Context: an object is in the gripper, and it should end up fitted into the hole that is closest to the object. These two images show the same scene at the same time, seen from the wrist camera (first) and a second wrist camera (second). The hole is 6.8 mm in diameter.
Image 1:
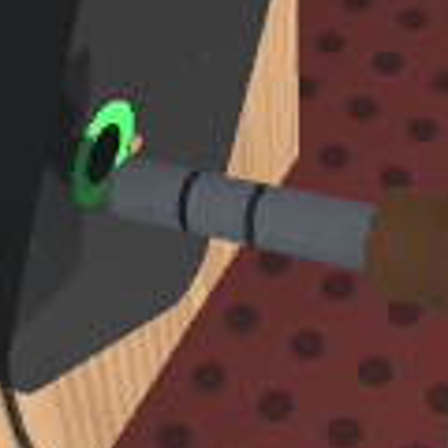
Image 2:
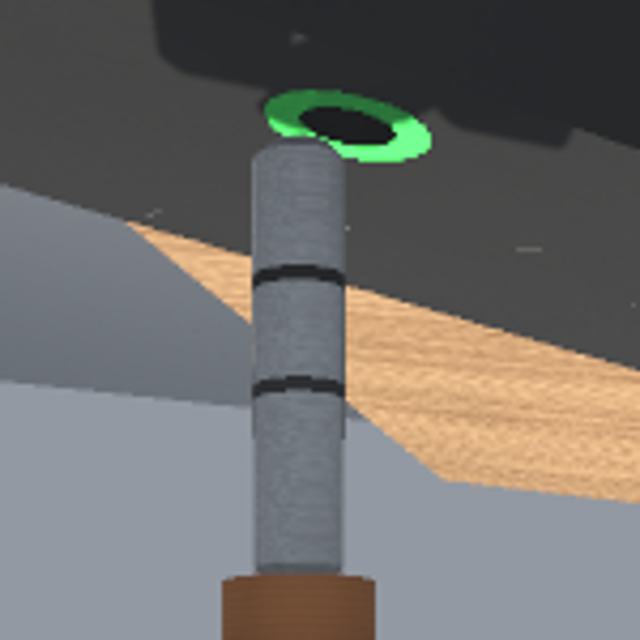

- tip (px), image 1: (118,184)
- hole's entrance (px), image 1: (103,153)
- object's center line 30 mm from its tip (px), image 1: (385,241)
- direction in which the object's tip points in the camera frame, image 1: [-0.94, -0.16, 0.29]
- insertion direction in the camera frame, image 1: [-0.93, -0.32, 0.20]
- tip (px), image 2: (298,146)
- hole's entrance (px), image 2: (347,126)
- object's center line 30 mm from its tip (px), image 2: (298,581)
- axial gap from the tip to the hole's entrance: 2.0 mm
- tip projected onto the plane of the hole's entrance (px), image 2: (304,117)
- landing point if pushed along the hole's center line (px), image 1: (102,178)
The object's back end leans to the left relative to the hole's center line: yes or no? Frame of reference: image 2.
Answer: no
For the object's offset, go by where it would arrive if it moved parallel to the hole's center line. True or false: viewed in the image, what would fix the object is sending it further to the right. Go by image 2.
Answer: True
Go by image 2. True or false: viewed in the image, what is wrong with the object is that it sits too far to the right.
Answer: False
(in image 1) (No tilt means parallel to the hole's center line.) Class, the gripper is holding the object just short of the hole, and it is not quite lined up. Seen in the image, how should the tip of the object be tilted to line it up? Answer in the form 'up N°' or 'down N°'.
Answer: up 8°
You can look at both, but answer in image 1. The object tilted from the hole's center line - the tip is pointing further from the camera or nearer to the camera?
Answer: further
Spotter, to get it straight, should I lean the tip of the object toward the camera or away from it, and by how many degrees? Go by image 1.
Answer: Toward the camera, 7°
